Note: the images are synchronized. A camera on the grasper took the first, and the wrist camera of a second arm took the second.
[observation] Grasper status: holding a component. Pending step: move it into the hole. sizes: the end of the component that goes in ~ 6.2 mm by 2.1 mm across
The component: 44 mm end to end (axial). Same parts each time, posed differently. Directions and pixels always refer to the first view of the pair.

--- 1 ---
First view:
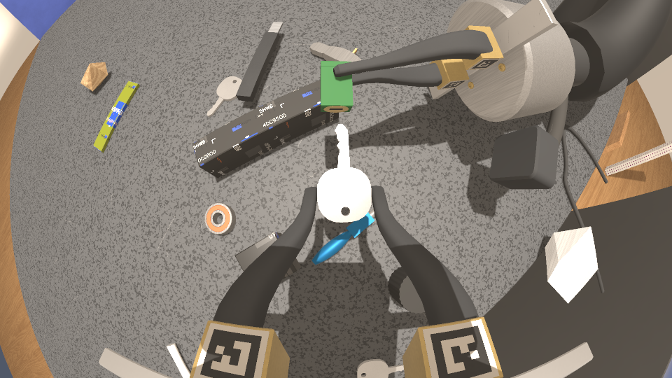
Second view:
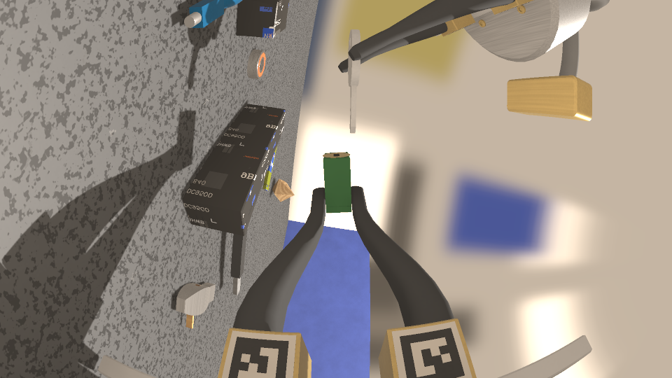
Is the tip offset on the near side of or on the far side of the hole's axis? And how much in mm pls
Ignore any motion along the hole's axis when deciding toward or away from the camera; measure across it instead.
Near side, 7.1 mm
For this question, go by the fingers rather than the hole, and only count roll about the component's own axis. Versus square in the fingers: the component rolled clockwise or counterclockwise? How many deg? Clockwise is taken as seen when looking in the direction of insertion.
Clockwise, 6.1°
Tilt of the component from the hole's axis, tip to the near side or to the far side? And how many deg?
Far side, 2.8°
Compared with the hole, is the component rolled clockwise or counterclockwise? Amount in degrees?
Counterclockwise, 0.5°
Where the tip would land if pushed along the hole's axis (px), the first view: [339, 104]
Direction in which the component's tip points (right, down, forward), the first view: [-0.05, -1.00, 0.01]

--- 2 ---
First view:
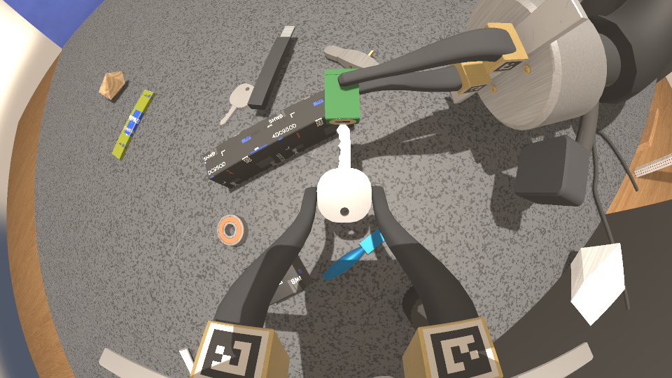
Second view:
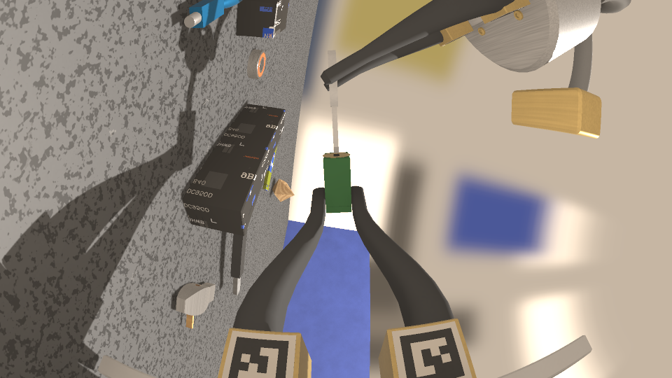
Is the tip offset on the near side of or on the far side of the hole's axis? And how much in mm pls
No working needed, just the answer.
0.0 mm
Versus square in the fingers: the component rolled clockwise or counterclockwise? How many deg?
0.0°
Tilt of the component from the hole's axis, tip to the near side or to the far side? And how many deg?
0.0°
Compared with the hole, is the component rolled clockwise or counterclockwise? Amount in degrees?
0.0°
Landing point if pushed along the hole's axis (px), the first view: [342, 121]
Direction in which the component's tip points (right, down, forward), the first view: [-0.02, -1.00, -0.04]

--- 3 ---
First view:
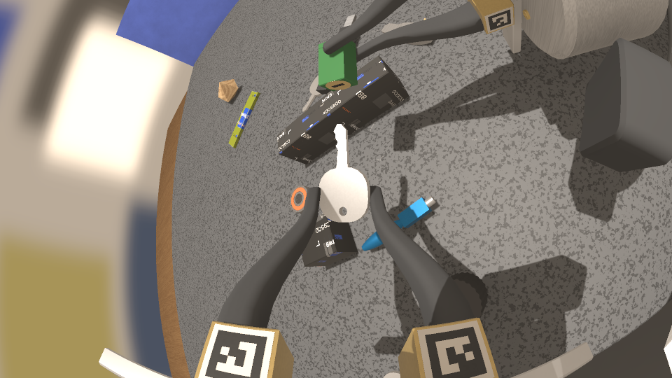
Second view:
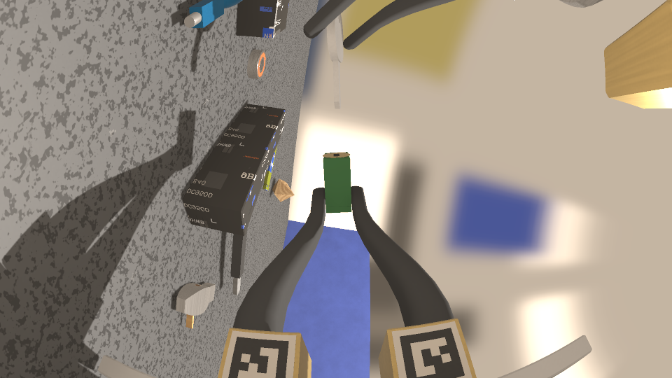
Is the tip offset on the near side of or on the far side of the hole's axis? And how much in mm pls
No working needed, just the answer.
Near side, 2.1 mm
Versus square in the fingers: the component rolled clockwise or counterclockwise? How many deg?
Counterclockwise, 26.1°
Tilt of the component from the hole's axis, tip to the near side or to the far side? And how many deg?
Far side, 2.7°
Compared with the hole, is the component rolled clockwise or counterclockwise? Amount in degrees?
Clockwise, 9.2°
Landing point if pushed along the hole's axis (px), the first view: [338, 83]
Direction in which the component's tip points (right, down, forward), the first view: [-0.05, -1.00, 0.01]

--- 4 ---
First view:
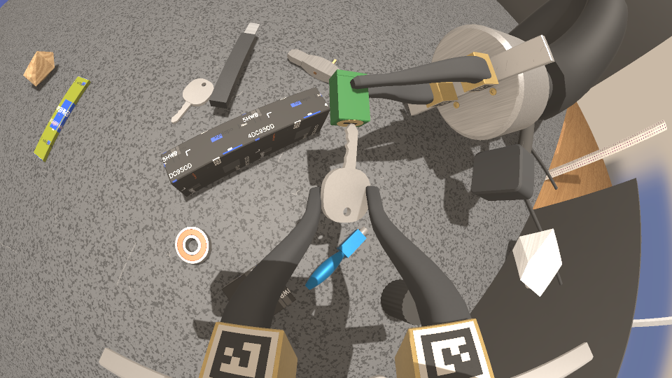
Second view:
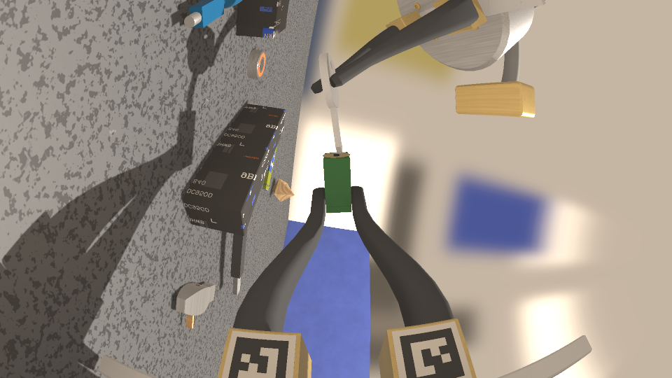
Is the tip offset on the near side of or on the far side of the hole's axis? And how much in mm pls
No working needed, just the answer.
Near side, 1.4 mm
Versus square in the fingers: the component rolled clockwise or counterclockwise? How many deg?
Clockwise, 30.7°
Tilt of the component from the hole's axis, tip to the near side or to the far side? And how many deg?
Near side, 2.9°
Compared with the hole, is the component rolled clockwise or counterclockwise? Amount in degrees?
Clockwise, 8.7°
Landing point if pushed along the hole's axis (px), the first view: [351, 122]
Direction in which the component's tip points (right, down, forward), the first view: [0.07, -1.00, -0.05]

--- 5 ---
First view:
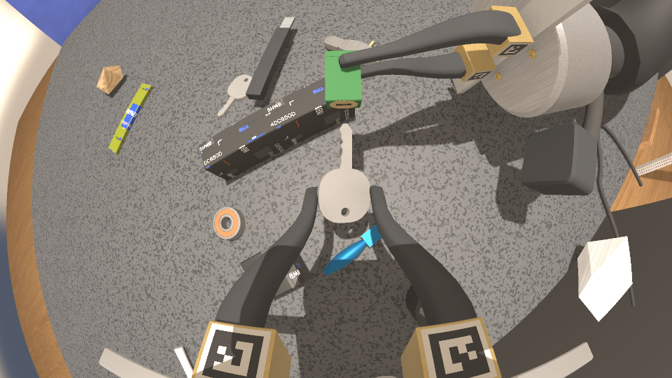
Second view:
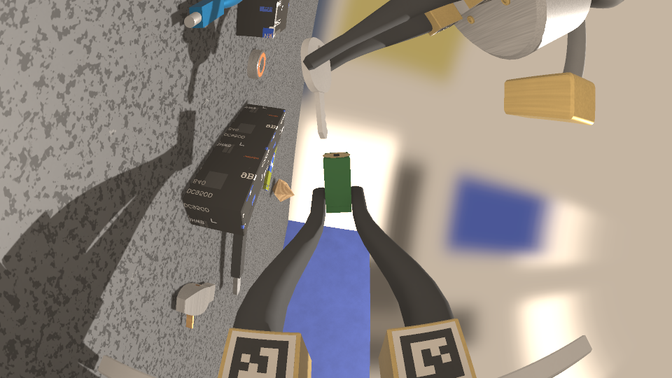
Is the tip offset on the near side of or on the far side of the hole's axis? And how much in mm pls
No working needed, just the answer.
Far side, 5.2 mm
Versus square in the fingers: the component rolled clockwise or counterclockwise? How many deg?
Clockwise, 19.5°
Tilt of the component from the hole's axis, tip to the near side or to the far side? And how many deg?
Near side, 2.1°
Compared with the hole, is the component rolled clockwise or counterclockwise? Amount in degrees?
Clockwise, 19.6°
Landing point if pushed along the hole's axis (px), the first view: [344, 107]
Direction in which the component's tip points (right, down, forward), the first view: [0.01, -1.00, -0.07]
